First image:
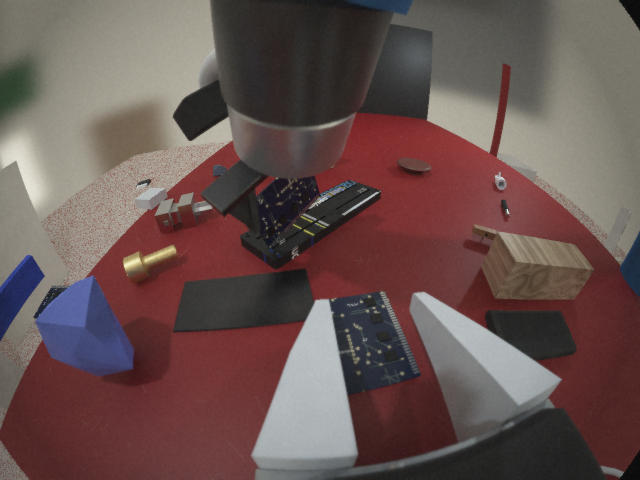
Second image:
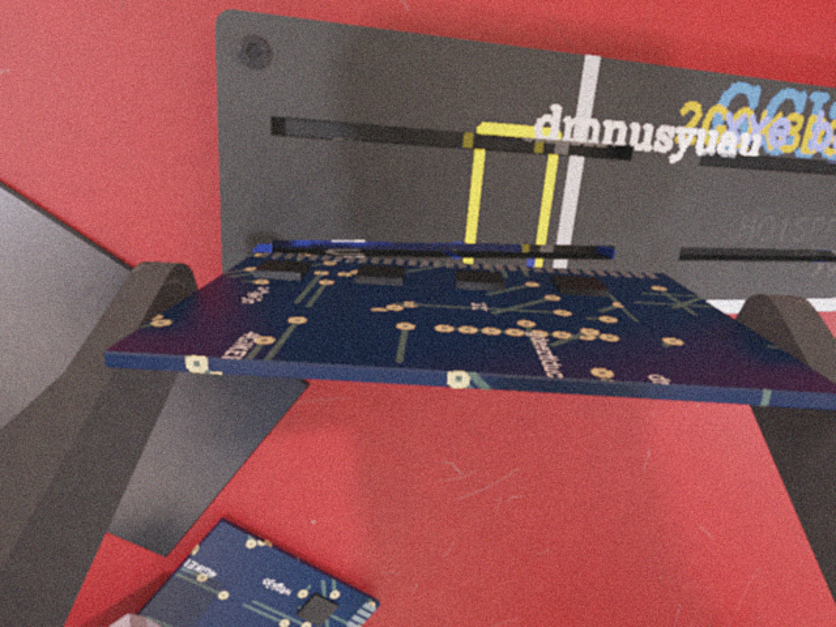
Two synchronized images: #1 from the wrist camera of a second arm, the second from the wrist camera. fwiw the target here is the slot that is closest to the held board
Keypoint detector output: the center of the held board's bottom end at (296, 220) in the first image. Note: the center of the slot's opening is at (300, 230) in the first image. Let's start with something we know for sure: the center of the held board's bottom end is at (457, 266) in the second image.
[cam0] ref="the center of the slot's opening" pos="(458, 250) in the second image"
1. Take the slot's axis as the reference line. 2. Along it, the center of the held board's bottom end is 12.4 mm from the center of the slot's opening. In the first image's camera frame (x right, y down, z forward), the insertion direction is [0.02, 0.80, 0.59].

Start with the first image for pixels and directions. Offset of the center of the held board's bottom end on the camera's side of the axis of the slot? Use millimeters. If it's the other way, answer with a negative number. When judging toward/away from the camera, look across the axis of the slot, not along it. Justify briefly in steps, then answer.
The first image: leading end at (296, 220), slot at (300, 230)
The second image: leading end at (457, 266), slot at (458, 250)
Let g be the gap along the axis, d the offset away from the first image's camera, and s the offset to the right in the first image
s ≈ -3.5 mm
In the first image it looks 8.3 mm out along the axis: 0.83 g + 0.56 d + 0.01 s = 8.3
In the second image it looks 2.4 mm across the axis (down is positive): -0.96 d + 0.28 s = 2.4
Solving: g = 12.4 mm, d = -3.5 mm
Answer: 3.5

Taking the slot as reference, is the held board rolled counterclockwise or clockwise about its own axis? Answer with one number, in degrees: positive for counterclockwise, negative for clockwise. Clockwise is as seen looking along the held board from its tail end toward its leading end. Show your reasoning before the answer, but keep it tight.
Across its leading end, its midline runs from (270, 248) to (319, 196)
Matched to the slot, that would run from (270, 247) to (319, 196)
So it's rolled about 2° counterclockwise
Answer: 2

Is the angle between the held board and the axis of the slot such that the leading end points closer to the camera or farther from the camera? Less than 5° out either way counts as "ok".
Farther

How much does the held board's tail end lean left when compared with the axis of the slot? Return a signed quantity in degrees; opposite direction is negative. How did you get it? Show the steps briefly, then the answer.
Leading end at (296, 220)
30 mm back along its center line: (285, 193)
If it were straight, that would be at (294, 187)
The difference has a component of 9.5 px left
At about 1.31 px/mm, that's 9.5 / 1.31 = 7.3 mm
Its tail end leans asin(7.3 / 30) = 14° that way, so its leading end points right
Answer: 14

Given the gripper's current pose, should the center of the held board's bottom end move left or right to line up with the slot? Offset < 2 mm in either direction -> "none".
Right

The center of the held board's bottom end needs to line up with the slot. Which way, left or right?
Right

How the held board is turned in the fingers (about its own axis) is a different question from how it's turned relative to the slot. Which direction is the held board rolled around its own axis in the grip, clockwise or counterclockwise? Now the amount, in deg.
0°
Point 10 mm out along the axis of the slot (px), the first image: (300, 220)
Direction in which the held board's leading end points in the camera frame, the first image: [0.25, 0.61, 0.75]
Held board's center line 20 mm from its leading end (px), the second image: (461, 300)
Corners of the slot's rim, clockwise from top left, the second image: (273, 240), (614, 246), (612, 259), (273, 255)
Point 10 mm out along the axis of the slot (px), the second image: (479, 263)
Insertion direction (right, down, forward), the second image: [-0.29, -0.32, 0.90]
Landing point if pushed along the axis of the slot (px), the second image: (433, 250)
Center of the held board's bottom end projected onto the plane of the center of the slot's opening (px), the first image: (297, 232)

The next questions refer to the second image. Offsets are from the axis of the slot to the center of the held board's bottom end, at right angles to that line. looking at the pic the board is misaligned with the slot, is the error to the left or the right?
to the left

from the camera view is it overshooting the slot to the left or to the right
to the left
